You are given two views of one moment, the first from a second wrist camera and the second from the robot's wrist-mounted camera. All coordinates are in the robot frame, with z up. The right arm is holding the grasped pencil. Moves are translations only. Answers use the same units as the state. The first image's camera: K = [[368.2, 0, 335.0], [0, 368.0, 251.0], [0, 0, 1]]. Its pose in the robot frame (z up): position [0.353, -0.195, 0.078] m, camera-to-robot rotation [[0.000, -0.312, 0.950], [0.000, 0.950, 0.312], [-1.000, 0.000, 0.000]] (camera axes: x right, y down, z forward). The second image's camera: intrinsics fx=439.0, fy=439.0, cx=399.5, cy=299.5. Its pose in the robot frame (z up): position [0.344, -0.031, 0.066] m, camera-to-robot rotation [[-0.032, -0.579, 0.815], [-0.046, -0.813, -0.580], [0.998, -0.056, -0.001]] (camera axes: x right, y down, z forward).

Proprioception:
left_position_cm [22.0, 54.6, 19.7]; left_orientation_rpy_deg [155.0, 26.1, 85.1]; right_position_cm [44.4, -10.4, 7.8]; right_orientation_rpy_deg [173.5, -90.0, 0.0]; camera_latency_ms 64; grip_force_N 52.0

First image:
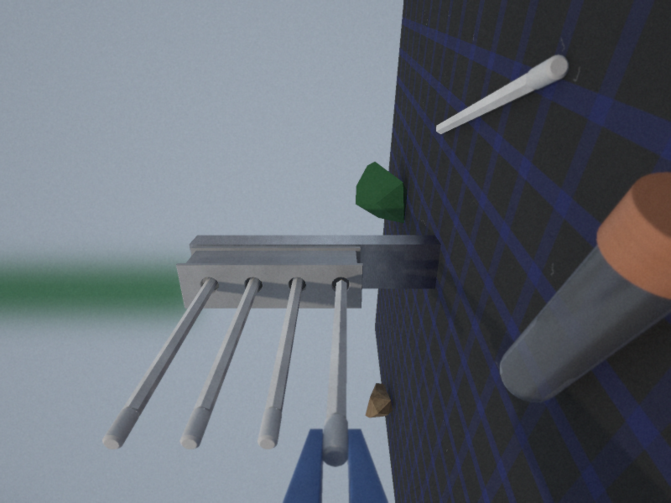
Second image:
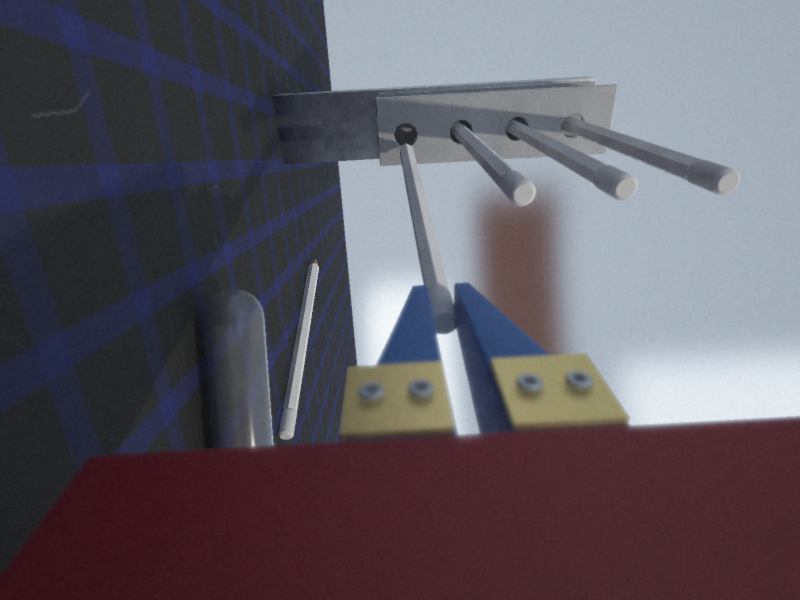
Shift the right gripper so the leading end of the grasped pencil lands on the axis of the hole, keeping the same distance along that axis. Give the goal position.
[44.4, -10.0, 7.9]
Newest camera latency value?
64 ms
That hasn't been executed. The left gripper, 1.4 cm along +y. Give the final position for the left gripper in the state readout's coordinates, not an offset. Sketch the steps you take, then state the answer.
Now at [22.0, 54.6, 19.7]
Move by [0.0, 1.4, 0.0]
x: 22.0 + 0.0 = 22.0
y: 54.6 + 1.4 = 56.0
z: 19.7 + 0.0 = 19.7
Final answer: [22.0, 56.0, 19.7]
